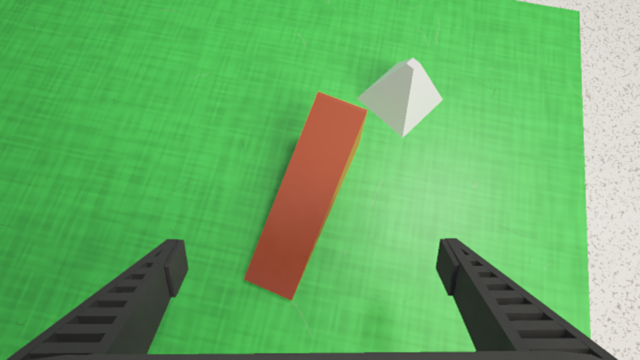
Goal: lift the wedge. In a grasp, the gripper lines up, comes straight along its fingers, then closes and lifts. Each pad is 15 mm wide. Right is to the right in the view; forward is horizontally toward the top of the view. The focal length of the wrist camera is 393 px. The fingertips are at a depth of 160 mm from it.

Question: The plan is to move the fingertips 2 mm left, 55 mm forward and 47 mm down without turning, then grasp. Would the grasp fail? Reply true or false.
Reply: false

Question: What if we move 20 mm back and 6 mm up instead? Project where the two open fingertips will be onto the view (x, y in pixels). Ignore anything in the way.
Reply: (175, 305) and (447, 303)

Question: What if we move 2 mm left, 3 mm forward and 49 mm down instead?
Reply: (211, 264) and (405, 263)

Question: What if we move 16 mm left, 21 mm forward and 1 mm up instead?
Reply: (153, 204) and (394, 203)

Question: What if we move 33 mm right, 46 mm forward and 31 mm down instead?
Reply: (278, 175) and (472, 175)

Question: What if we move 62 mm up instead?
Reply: (113, 212) and (507, 211)

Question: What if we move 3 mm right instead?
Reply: (194, 254) and (444, 253)
